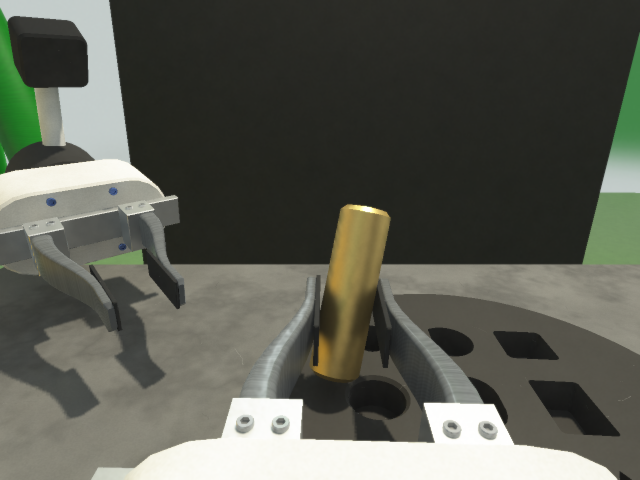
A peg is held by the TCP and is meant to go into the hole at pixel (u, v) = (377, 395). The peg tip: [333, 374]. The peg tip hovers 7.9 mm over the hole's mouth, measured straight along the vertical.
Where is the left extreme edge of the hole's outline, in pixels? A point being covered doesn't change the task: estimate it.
[348, 393]
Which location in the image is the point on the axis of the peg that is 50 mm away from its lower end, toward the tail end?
[357, 254]
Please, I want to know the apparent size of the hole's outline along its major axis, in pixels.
59 px
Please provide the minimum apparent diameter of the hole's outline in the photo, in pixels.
39 px
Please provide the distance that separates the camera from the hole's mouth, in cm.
17.8 cm
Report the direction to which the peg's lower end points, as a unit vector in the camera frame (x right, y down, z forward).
[-0.20, 0.98, -0.01]
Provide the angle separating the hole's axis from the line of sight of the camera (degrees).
51°
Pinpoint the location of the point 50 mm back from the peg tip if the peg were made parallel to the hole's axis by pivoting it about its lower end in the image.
[337, 260]
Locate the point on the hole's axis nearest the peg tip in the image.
[378, 379]
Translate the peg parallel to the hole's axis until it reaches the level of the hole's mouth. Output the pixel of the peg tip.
[332, 390]
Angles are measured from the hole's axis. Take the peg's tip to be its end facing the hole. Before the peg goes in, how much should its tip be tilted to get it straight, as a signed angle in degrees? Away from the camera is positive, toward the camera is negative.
+20°
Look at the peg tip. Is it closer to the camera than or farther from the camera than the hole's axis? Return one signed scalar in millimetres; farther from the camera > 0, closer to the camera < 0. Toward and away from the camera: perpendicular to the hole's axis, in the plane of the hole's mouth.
1
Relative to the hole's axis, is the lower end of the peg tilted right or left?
left
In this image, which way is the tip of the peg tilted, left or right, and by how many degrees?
Left, 8 degrees
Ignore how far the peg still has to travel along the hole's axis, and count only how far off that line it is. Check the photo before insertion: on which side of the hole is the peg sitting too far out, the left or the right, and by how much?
The left, 18 mm
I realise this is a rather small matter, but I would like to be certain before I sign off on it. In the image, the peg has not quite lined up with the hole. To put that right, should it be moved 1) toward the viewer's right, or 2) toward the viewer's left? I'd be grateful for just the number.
1
